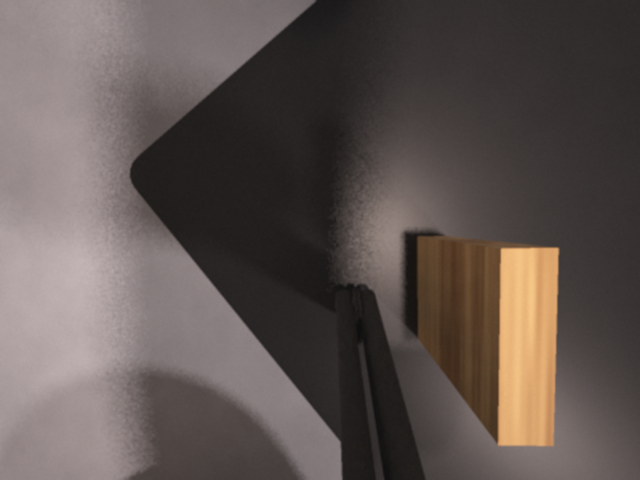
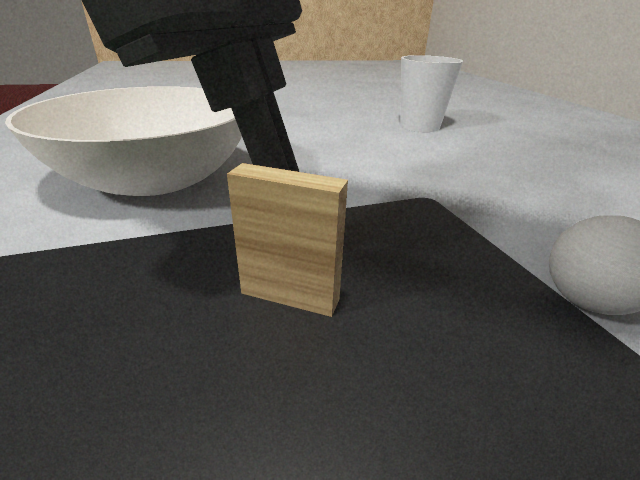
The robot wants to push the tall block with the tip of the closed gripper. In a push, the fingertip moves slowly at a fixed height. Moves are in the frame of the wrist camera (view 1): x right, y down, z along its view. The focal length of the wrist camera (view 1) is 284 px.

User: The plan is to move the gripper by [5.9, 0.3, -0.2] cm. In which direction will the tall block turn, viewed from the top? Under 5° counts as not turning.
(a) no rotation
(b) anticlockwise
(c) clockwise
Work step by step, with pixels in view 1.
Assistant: The push goes from [355, 305] to [481, 312].
In view 1, it goes mostly right.
The center of mass is at [464, 308]. Projected to the push's height, it's at [437, 291].
The push's line passes below the center of mass.
Pushing right, below the center of mass, turns it counterclockwise.
Answer: b

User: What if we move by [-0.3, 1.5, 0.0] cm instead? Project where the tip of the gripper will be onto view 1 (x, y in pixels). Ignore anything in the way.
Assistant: [348, 335]

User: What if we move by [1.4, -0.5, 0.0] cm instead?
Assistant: [384, 293]
